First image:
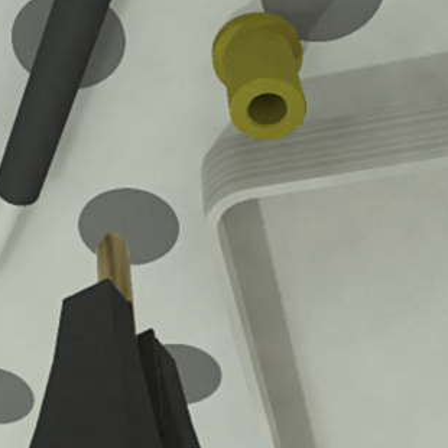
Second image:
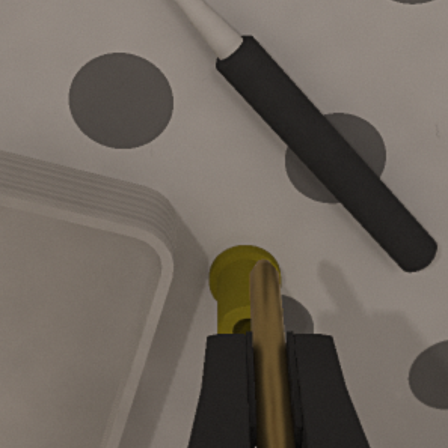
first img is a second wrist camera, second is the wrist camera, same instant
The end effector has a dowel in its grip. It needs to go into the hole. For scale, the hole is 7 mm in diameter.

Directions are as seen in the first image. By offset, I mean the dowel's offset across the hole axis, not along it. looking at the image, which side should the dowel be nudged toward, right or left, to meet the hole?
right

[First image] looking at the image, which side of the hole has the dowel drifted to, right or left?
left

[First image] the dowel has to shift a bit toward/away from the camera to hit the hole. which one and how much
toward, 12.0 mm

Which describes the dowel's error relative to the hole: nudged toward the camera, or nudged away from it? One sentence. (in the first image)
It's nudged away from the camera.

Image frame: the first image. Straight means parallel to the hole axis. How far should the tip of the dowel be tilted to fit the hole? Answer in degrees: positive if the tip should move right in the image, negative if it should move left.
+5°

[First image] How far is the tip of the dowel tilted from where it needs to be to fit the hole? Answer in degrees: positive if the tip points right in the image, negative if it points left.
-5°
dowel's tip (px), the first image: [111, 238]
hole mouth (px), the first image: [268, 110]
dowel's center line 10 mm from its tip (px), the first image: [114, 279]
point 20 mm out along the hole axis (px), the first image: [282, 181]
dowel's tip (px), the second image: [263, 264]
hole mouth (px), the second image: [248, 332]
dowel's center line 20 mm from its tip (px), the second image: [268, 346]
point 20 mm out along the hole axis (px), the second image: [252, 399]
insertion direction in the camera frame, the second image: [-0.01, -0.37, 0.93]
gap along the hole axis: 18.9 mm
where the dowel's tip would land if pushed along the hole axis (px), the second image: [258, 212]
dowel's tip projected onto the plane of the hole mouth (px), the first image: [116, 169]
